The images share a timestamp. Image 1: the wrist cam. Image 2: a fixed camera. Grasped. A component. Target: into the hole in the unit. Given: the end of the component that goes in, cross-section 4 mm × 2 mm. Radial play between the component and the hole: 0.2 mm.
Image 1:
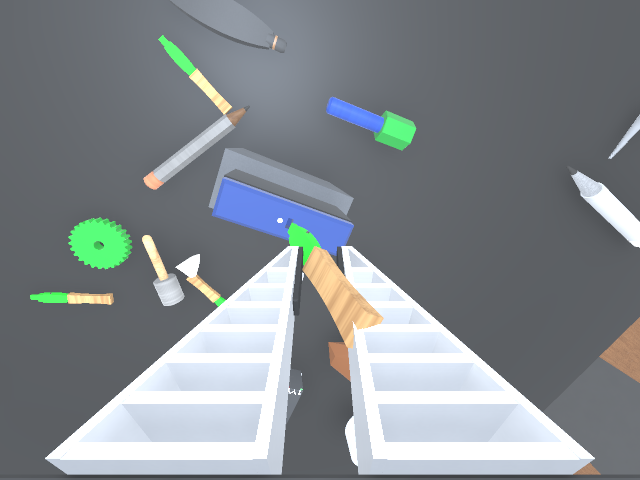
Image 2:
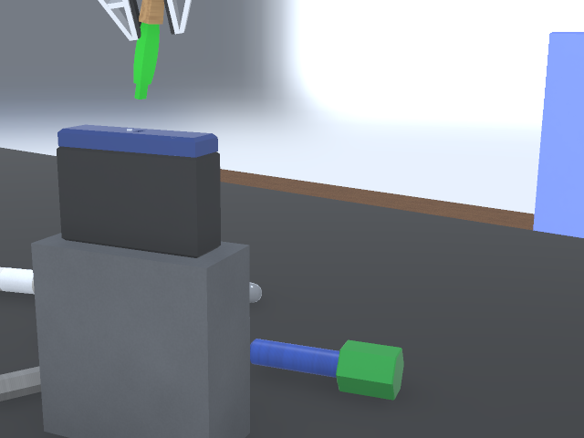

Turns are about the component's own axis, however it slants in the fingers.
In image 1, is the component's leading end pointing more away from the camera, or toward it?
Away
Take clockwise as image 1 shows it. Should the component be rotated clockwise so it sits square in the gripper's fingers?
No
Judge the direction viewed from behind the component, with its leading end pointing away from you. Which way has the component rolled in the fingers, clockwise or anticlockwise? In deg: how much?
29° clockwise
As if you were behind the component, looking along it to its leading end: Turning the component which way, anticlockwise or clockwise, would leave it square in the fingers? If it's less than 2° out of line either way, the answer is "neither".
Anticlockwise
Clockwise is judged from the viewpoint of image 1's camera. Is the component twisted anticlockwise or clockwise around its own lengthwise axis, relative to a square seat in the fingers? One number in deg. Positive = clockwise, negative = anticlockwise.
29
